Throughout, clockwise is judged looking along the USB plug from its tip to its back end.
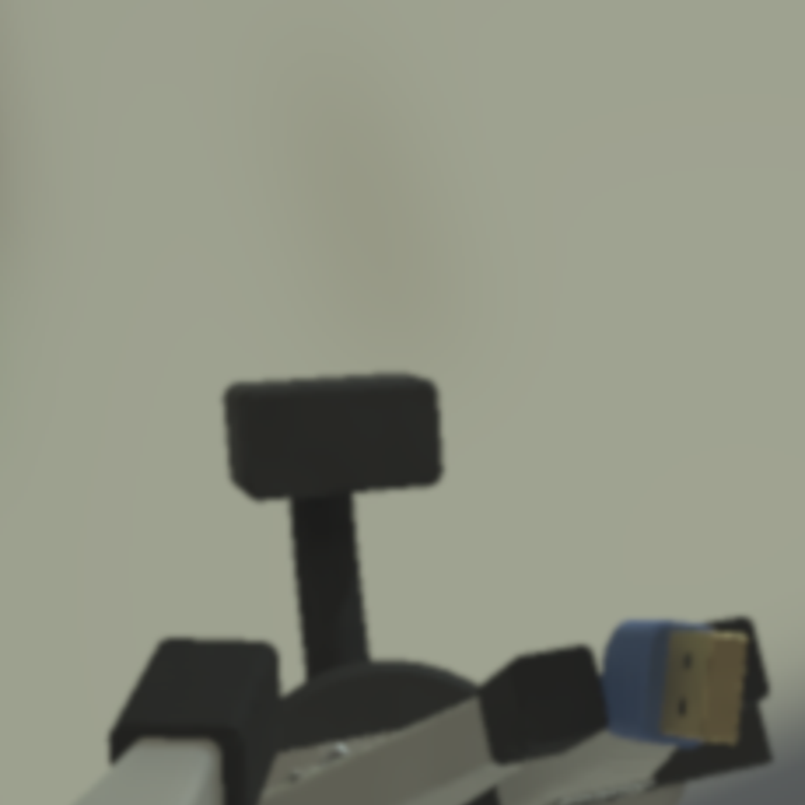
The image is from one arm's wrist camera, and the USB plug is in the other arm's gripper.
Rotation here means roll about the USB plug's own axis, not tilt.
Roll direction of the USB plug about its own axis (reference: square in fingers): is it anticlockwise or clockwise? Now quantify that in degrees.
15.7° clockwise
